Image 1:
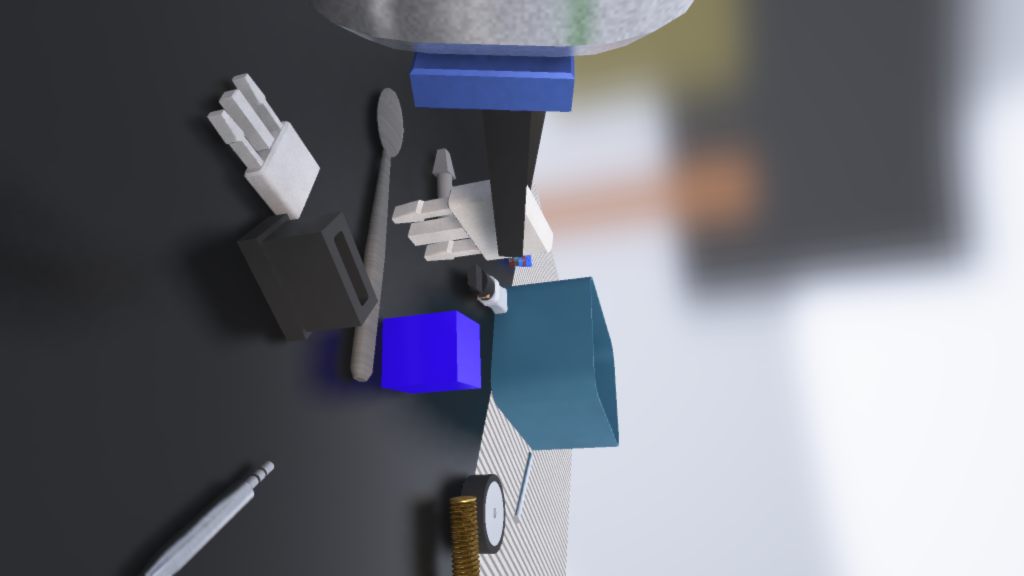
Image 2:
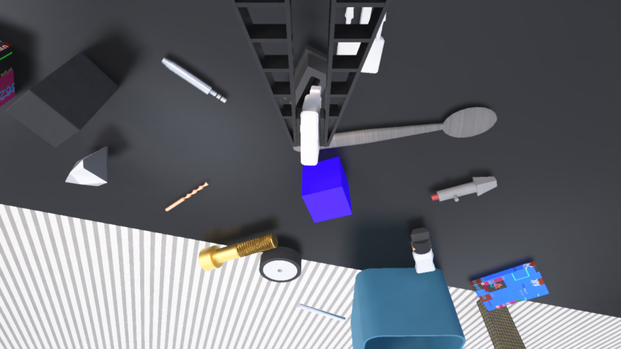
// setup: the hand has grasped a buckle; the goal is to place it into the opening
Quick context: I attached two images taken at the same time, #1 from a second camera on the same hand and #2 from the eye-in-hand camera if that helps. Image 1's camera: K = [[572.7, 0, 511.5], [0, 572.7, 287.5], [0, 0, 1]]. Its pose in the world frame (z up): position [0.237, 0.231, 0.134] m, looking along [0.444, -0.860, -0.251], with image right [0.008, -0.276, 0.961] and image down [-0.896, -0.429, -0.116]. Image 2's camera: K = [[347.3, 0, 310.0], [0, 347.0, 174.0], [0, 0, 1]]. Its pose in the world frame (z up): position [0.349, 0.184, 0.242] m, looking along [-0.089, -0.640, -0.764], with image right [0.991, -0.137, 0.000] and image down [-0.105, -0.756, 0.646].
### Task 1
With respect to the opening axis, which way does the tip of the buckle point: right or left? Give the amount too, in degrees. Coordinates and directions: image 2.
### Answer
5° right
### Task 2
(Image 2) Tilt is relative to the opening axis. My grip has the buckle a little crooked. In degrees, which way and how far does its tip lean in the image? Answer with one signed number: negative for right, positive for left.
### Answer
-5°
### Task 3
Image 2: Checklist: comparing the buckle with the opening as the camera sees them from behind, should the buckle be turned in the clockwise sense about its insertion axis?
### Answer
Yes
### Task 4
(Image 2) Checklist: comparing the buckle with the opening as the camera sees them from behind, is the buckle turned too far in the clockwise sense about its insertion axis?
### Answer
No
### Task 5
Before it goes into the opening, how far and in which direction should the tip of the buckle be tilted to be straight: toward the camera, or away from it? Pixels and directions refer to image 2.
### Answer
6° toward the camera
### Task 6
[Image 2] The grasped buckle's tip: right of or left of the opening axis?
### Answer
Right
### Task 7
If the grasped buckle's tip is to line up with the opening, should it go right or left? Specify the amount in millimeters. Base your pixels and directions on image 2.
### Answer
6 mm left
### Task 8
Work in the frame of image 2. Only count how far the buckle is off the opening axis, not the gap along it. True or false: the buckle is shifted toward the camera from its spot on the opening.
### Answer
True
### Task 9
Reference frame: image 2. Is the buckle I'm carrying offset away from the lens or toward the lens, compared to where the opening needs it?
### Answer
It's offset toward the lens.
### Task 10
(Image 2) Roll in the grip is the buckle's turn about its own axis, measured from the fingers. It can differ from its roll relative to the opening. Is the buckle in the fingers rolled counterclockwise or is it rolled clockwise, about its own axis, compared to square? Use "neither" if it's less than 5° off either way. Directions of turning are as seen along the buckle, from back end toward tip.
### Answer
neither
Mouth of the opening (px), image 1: (351, 269)
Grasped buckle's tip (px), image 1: (412, 234)
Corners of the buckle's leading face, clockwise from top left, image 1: (395, 205), (430, 248), (427, 261), (391, 219)
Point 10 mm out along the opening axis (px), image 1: (377, 265)
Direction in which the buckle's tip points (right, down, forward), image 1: [-0.92, 0.10, 0.39]
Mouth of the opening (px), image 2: (307, 95)
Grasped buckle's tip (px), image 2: (316, 104)
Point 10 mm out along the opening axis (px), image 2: (307, 102)
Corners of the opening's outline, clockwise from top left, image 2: (311, 75), (321, 80), (303, 113), (293, 109)
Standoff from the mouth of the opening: 25 mm
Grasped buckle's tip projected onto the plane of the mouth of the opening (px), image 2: (315, 86)
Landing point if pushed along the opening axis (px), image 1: (345, 244)
